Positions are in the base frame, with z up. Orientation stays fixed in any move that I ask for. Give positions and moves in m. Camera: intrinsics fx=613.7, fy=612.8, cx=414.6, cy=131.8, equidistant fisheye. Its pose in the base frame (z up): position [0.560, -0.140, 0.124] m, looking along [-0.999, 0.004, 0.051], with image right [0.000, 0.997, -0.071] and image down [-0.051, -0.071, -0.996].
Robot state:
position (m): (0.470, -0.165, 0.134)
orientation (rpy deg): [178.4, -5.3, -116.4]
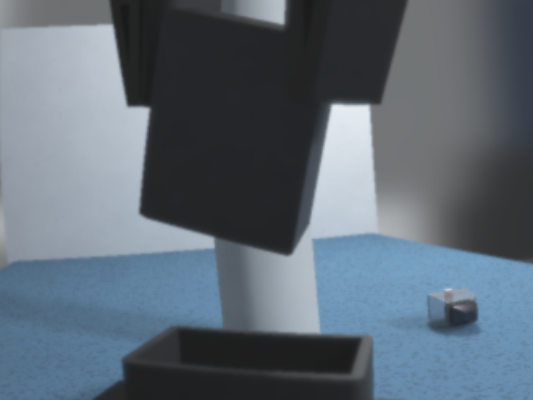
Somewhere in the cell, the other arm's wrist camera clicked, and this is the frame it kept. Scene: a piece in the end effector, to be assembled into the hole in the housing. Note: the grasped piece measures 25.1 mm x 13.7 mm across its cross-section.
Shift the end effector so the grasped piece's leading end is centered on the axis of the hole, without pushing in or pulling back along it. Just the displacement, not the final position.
(0.021, 0.010, -0.001)
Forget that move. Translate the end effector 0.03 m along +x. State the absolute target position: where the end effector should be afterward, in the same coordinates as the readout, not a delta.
(0.500, -0.165, 0.134)
